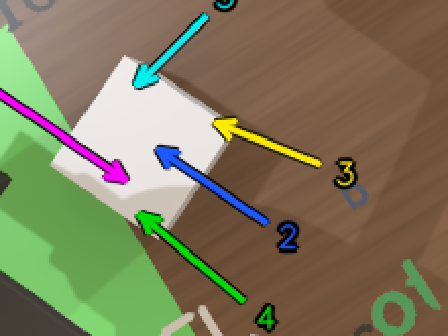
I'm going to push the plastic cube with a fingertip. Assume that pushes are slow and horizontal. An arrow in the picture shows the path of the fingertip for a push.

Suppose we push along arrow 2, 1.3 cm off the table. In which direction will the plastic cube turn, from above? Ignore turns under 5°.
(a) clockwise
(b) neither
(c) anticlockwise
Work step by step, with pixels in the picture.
The push goes from (265, 222) to (158, 149).
In the picture, it goes mostly left.
The center of mass is at (149, 145).
The push's line passes through the center of mass.
Pushing left, through the center of mass, slides it with almost no turn.
Answer: b
